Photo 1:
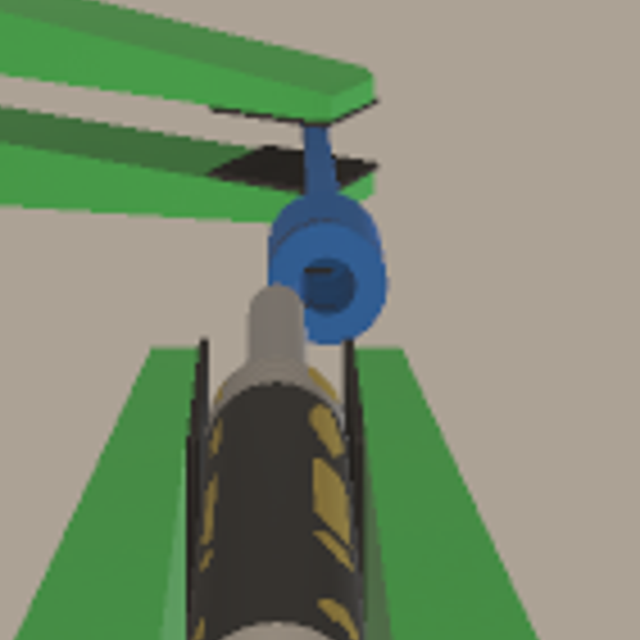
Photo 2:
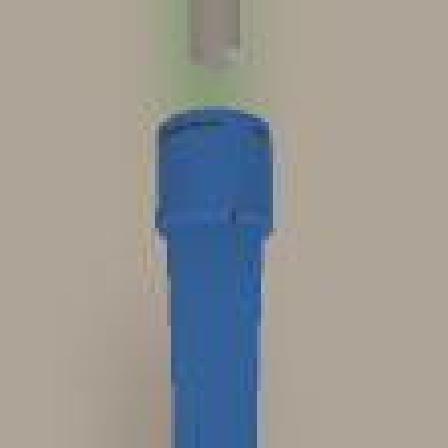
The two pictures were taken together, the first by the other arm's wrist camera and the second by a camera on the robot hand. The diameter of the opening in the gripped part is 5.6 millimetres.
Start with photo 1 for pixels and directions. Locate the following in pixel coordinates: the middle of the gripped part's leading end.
(327, 286)

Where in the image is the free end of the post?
(276, 308)

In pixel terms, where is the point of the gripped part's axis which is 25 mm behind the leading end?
(320, 202)

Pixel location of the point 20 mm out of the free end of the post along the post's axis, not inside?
(276, 237)

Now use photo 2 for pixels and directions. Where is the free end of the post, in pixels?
(215, 64)

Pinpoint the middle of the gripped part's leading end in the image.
(214, 131)

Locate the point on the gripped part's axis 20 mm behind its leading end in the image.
(214, 323)

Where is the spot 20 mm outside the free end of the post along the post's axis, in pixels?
(218, 253)

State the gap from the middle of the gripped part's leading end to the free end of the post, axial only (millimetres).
5.2

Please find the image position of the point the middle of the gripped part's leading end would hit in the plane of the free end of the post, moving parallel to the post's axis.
(213, 86)

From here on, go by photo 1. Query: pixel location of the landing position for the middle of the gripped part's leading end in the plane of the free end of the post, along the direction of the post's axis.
(329, 306)
